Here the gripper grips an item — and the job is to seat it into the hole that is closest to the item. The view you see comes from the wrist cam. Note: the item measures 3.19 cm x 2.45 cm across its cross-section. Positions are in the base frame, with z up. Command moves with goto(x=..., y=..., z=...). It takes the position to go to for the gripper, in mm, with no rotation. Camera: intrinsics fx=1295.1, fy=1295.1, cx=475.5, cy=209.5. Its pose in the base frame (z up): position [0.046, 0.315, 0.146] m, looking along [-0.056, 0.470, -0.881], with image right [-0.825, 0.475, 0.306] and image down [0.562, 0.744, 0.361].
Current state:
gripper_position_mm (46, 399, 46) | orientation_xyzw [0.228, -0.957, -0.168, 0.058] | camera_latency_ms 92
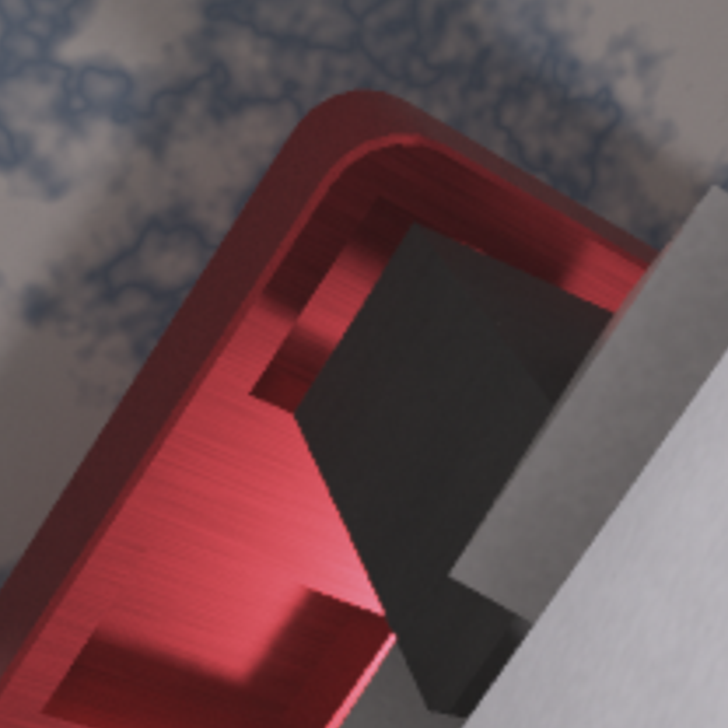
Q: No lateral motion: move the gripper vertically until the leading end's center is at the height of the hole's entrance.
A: goto(x=46, y=399, z=39)

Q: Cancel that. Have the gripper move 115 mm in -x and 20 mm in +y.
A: goto(x=-69, y=419, z=46)

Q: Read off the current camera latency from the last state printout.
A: 92 ms
